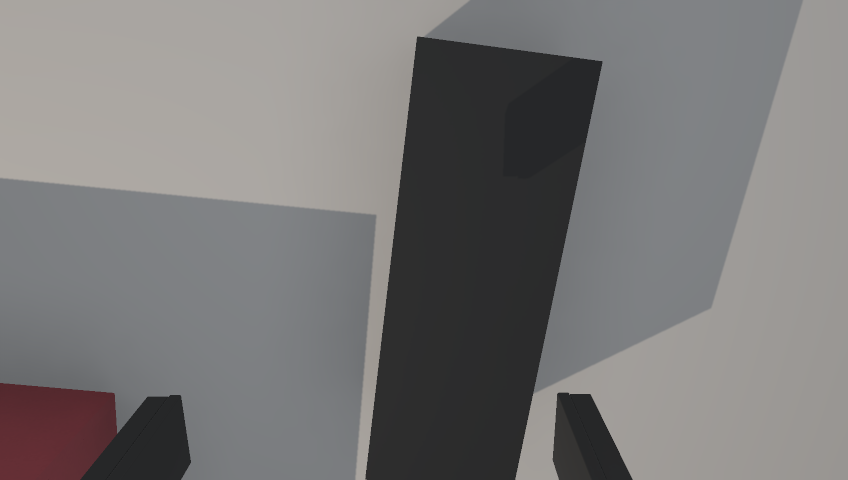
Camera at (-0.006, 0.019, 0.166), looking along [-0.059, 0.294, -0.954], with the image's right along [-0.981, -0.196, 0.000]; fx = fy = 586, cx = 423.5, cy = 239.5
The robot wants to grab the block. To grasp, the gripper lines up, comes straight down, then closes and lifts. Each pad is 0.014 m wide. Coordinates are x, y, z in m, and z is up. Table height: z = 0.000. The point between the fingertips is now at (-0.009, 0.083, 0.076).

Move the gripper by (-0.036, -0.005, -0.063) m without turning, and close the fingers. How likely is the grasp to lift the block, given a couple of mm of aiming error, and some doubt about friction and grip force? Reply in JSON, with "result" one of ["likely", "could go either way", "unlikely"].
{"result": "unlikely"}

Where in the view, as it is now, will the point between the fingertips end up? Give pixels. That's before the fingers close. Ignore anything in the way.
(518, 299)

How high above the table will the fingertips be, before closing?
0.013 m
